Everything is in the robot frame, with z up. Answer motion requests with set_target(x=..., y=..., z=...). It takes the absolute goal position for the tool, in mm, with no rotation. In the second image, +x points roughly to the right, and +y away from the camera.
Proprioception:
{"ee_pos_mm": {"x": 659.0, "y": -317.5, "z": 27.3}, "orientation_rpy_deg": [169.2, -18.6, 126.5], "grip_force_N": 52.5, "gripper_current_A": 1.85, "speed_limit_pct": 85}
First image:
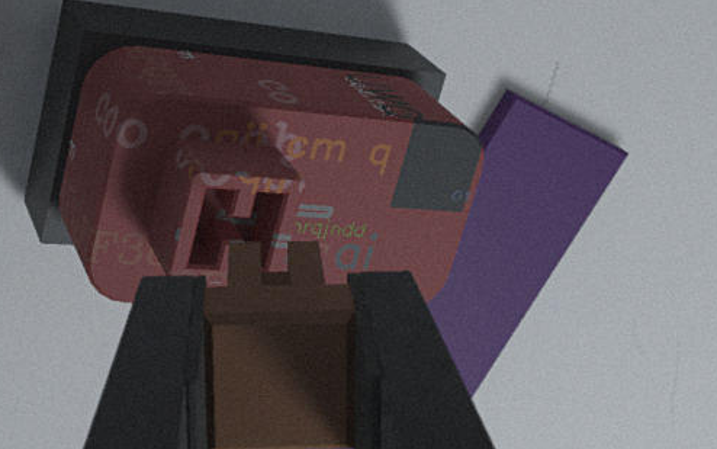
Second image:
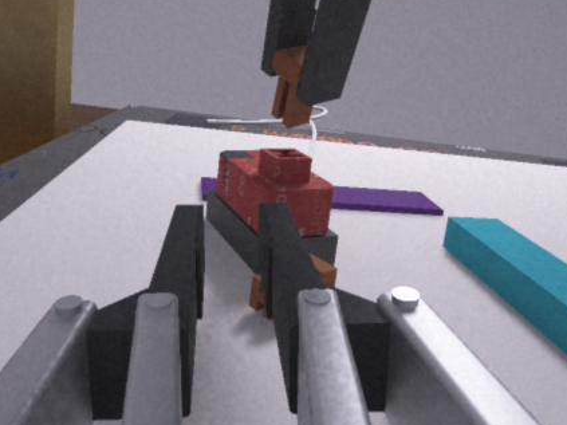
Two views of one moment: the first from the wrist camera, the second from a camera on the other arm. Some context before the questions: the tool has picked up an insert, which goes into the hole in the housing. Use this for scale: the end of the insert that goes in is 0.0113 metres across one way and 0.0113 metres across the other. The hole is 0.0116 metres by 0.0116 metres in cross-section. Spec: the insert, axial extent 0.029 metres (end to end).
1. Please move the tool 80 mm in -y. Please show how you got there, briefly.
Now at {"x": 659.0, "y": -317.5, "z": 27.3}
Move by {"x": 0.0, "y": -80.0, "z": 0.0}
x: 659.0 + 0.0 = 659.0
y: -317.5 - 80.0 = -397.5
z: 27.3 + 0.0 = 27.3
Final answer: set_target(x=659.0, y=-397.5, z=27.3)
